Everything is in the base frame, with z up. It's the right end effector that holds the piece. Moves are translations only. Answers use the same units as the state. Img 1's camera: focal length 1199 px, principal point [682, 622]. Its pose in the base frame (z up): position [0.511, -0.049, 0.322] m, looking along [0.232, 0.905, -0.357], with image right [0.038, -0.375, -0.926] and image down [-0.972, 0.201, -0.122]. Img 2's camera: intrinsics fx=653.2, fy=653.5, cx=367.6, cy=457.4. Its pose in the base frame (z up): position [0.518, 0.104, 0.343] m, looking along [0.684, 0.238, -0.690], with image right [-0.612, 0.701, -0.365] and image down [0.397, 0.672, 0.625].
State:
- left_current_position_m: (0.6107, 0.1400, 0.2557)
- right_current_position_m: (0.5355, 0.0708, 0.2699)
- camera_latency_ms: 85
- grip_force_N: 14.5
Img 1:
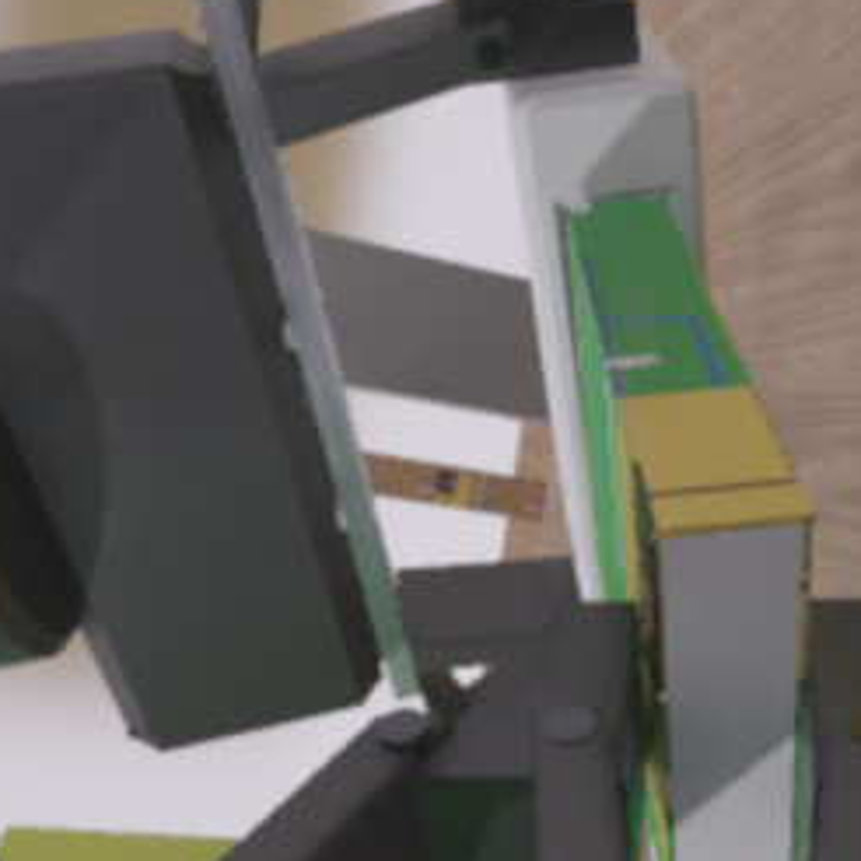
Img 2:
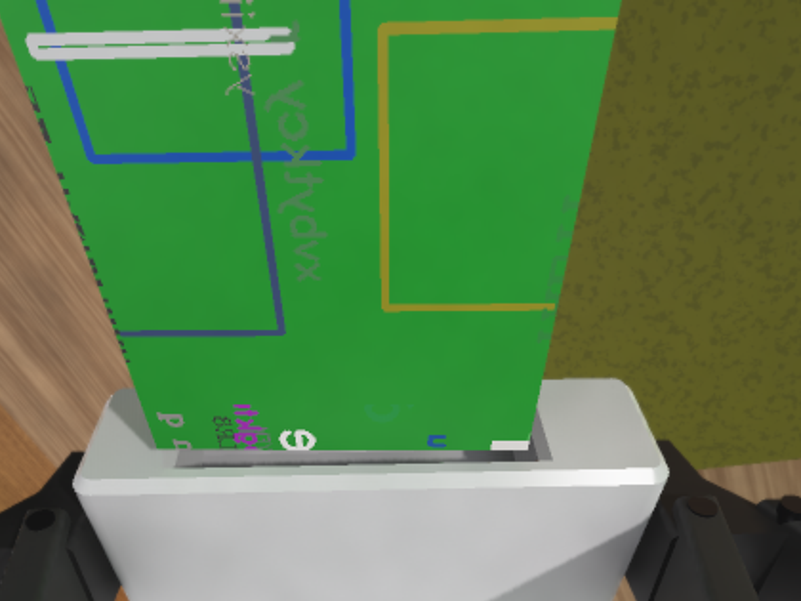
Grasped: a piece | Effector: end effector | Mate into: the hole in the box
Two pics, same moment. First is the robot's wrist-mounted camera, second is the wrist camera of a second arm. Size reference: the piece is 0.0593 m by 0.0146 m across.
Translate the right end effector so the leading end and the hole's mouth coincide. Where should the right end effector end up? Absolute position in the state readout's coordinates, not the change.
(0.5367, 0.0736, 0.2674)
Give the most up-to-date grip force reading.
14.5 N
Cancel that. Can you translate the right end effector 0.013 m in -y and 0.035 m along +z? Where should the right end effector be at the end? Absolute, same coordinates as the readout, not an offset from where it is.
(0.5355, 0.0578, 0.3049)
